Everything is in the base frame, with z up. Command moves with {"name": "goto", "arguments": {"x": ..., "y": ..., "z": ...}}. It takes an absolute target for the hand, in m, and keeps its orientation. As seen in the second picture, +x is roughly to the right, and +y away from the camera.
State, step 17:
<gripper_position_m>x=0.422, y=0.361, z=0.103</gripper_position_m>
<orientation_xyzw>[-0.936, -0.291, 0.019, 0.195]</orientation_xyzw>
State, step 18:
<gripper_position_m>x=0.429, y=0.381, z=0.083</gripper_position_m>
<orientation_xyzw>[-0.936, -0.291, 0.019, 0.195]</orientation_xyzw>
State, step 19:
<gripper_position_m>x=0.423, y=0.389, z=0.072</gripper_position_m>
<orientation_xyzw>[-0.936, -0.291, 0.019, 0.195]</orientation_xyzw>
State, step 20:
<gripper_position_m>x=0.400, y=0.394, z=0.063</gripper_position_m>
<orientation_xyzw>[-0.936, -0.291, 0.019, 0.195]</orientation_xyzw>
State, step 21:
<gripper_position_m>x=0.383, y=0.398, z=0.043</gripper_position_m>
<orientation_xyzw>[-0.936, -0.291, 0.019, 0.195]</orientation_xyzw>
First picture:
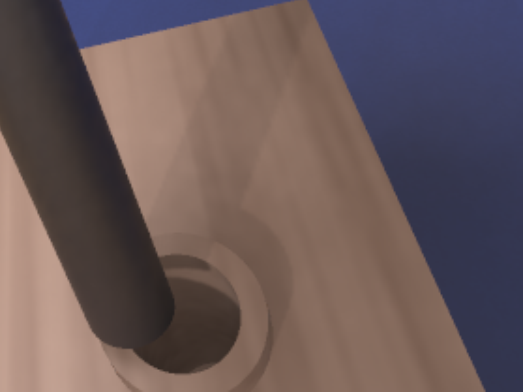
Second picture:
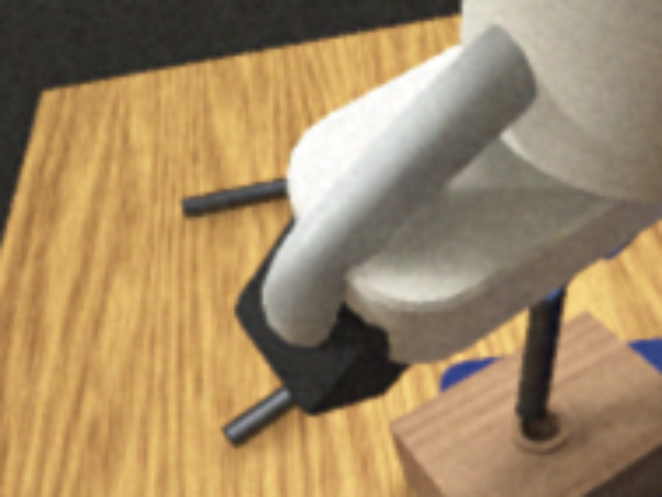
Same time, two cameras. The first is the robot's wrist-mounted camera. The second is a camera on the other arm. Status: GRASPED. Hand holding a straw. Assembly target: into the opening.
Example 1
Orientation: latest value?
[-0.936, -0.291, 0.019, 0.195]
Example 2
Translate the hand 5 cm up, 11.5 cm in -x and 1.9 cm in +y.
{"name": "goto", "arguments": {"x": 0.268, "y": 0.417, "z": 0.093}}
